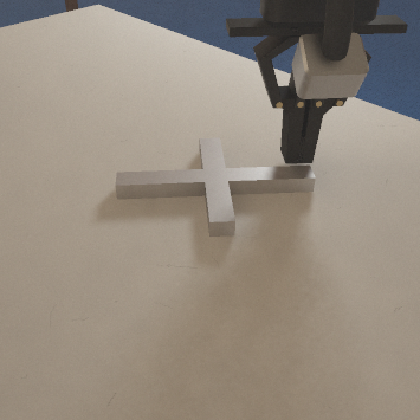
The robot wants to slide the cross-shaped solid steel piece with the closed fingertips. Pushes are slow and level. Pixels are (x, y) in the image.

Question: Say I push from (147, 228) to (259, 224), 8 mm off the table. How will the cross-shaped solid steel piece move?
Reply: It slides, and turns counterclockwise by about 35° (seen from above).
